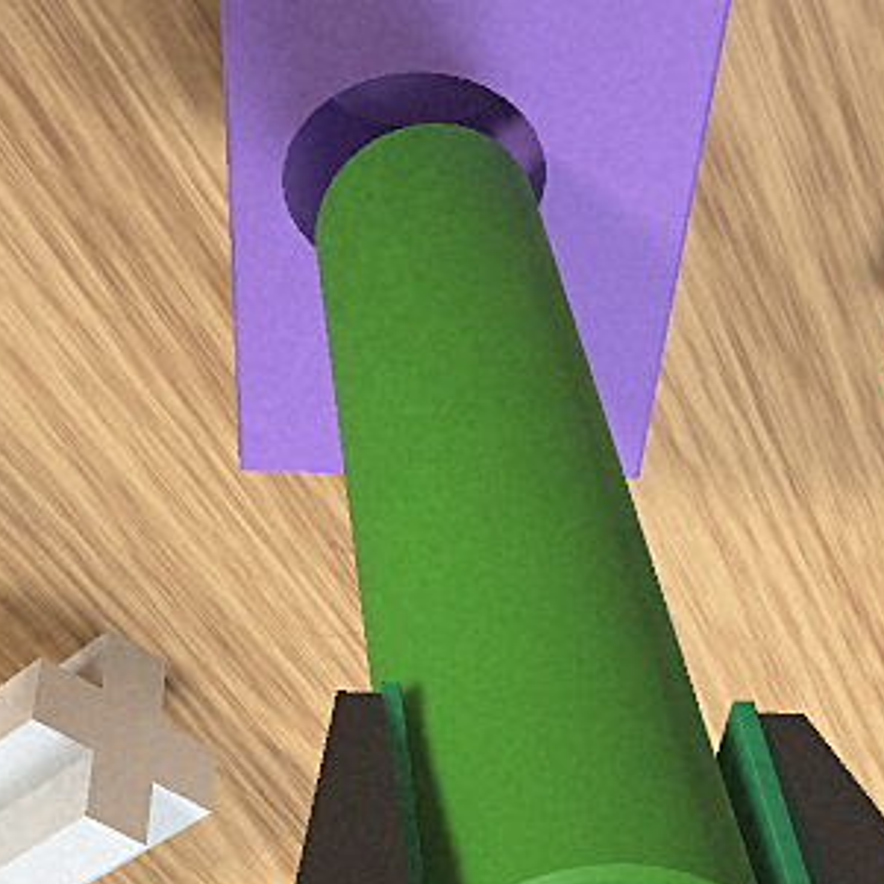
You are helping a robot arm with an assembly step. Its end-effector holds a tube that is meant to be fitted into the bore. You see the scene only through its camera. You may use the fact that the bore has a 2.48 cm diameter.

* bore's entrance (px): [412, 181]
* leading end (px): [425, 231]
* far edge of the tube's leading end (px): [425, 332]
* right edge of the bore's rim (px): [545, 180]
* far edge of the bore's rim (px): [409, 279]
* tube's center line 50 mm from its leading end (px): [489, 519]
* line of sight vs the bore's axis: 40.7°
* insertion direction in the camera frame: [0.11, -0.85, 0.52]
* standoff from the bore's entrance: 9.3 mm
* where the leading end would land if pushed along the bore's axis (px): [428, 162]
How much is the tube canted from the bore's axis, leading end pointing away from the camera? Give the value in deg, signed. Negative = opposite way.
17.7
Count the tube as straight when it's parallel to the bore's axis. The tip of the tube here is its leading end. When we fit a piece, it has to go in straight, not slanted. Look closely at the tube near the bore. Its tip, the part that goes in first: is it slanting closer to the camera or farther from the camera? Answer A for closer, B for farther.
B
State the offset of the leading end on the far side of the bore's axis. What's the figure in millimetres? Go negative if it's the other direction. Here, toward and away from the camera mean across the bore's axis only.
-2.2
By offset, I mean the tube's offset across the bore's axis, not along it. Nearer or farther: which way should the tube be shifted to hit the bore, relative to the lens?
Farther
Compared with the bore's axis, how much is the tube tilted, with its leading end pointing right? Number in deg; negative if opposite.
-6.1
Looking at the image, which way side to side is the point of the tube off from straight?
Left
